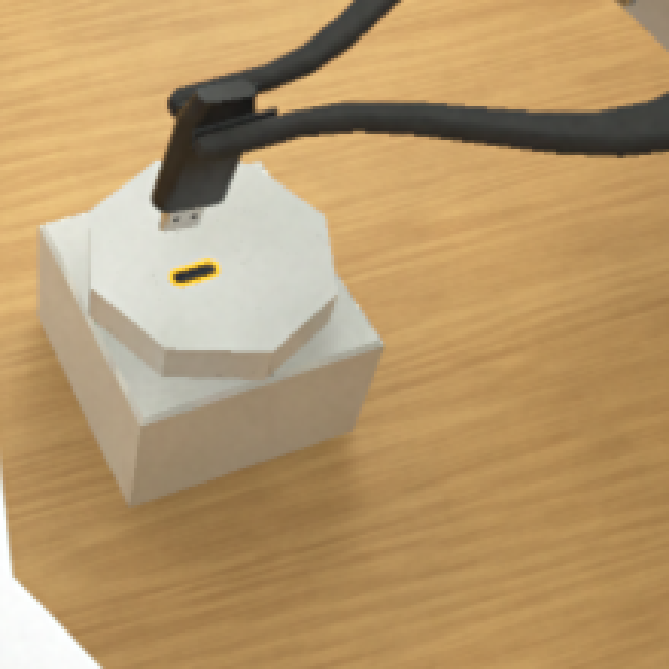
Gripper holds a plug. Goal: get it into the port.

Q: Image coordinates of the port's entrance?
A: (194, 273)
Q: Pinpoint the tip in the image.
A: (178, 225)
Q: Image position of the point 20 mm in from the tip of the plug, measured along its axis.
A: (206, 147)
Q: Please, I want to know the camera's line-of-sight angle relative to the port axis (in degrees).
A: 38
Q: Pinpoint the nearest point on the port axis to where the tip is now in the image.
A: (201, 231)
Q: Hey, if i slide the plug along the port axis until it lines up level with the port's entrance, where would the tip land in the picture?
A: (172, 267)
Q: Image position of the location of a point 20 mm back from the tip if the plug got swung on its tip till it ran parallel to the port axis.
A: (189, 150)
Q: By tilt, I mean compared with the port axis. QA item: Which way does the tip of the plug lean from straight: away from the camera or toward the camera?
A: The tip leans 4° toward the camera.
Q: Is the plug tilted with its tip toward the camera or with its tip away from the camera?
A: It's tilted 4° with its tip toward the camera.
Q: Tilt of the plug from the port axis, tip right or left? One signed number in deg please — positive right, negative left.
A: -8
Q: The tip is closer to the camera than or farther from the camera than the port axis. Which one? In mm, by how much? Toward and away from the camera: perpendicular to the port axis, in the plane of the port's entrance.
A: 0.6 mm farther
